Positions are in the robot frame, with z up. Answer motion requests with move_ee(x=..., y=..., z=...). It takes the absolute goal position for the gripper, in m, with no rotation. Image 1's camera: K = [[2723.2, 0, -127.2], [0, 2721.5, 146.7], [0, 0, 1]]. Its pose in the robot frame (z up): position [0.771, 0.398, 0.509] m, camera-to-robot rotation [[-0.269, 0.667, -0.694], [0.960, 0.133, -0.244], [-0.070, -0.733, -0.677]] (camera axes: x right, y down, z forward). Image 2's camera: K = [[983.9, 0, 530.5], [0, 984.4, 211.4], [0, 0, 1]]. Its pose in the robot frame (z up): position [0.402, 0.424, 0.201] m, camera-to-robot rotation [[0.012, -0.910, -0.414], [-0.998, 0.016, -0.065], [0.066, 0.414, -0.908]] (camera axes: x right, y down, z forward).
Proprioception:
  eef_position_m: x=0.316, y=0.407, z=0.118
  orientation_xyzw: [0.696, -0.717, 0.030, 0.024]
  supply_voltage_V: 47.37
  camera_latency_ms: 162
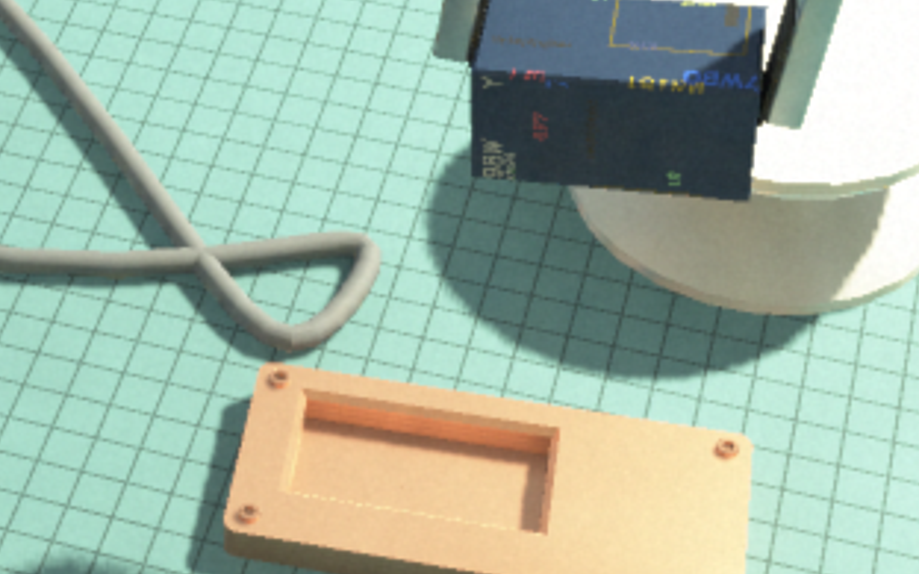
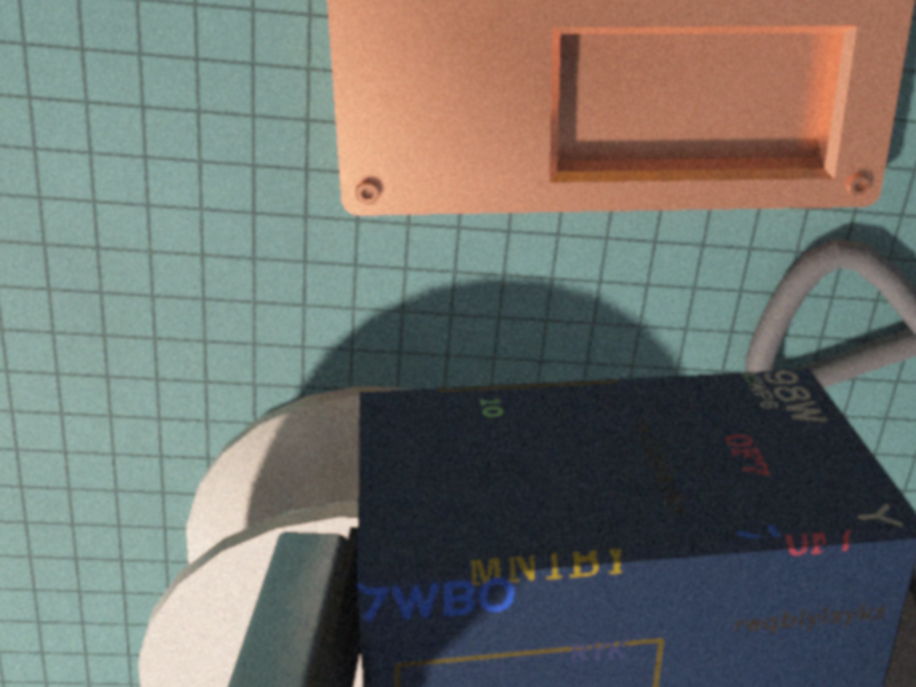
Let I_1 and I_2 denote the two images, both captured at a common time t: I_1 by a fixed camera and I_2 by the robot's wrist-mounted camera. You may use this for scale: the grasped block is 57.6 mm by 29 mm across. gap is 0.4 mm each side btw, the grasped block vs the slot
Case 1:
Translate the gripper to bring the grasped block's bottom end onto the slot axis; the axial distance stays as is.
move_ee(x=0.336, y=0.373, z=0.118)

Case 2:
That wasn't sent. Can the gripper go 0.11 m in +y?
move_ee(x=0.316, y=0.517, z=0.118)
